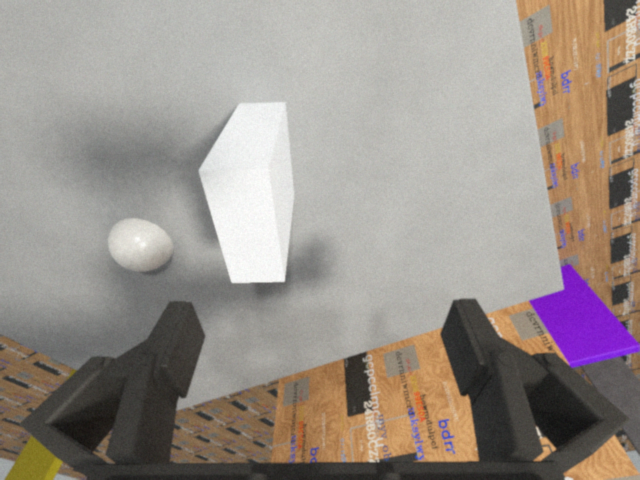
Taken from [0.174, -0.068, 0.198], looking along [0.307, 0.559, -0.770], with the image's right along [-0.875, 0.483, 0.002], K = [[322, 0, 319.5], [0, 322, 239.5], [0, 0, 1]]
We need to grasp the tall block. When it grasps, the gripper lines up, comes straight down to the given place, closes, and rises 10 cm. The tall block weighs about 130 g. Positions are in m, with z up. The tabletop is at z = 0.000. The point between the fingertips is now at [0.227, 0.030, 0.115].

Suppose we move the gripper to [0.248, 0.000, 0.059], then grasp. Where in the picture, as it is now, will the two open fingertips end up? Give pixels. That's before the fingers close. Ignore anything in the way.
[159, 211] and [358, 209]

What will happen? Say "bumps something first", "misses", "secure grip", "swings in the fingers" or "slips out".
secure grip
